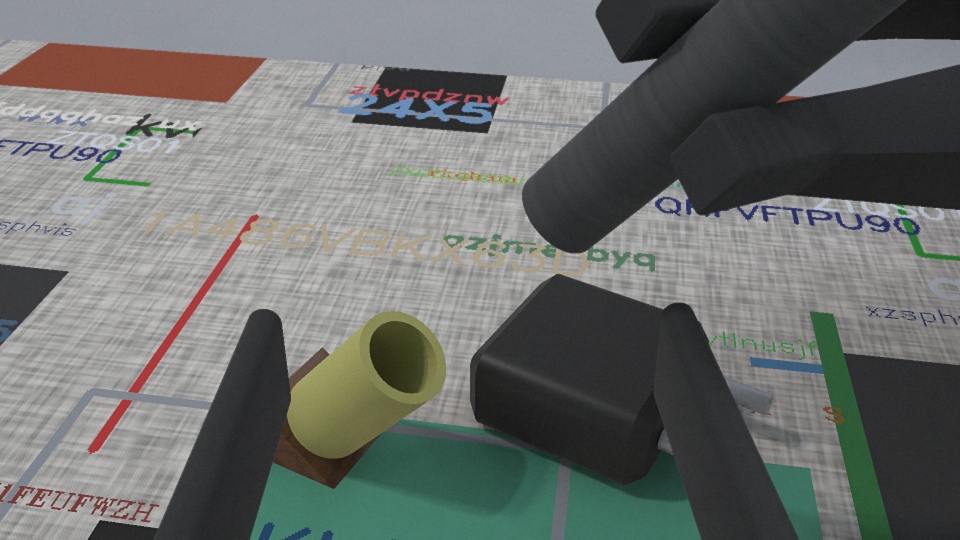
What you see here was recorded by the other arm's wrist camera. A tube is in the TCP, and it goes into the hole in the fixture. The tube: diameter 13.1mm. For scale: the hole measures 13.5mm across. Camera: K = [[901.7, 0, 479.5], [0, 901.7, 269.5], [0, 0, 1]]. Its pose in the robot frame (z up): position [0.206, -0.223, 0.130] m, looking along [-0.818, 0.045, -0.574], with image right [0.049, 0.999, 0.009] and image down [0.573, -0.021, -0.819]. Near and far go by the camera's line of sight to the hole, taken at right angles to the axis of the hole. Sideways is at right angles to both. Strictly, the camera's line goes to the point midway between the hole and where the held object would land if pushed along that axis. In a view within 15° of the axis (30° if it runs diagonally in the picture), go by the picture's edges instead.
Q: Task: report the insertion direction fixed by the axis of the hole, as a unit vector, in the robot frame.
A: [-0.32, -0.55, -0.77]
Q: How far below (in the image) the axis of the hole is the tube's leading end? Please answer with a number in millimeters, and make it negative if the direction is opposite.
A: -2.5
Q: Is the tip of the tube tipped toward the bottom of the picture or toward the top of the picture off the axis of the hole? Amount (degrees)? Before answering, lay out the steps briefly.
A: Tip at (559, 213)
30 mm back along its center line: (714, 81)
If it were straight, that would be at (717, 86)
The difference has a component of 6.4 px toward the top of the picture
At about 8.37 px/mm, that's 6.4 / 8.37 = 0.8 mm
Its back end leans asin(0.8 / 30) = 2° that way, so its tip points toward the bottom of the picture
Answer: 2° down
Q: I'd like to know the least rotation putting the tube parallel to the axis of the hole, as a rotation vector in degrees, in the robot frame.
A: [-1, 1, 0]
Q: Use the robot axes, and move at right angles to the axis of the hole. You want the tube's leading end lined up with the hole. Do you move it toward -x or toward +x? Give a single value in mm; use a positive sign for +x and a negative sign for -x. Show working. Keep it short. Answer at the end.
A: Move toward the bottom of the picture ≈ 2.5 mm, along [0.49, 0.60, -0.63]
Move away from the viewer ≈ -3.2 mm, along [-0.81, 0.58, -0.08]
x: 2.5 × 0.49 + -3.2 × -0.81 = 3.8 mm
Answer: 3.8
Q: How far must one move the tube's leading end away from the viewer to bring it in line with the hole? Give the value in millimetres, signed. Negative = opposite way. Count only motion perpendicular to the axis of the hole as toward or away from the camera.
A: -3.2
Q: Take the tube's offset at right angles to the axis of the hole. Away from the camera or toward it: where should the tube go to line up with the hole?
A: Toward it
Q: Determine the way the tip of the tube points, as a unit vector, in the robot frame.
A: [-0.30, -0.54, -0.79]
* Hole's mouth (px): (404, 356)
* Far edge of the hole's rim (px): (426, 338)
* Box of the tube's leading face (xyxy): [522, 175, 594, 253]
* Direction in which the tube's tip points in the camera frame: [-0.56, 0.49, 0.67]
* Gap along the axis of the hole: 42.4 mm
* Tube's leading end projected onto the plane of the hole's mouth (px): (406, 336)
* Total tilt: 2°
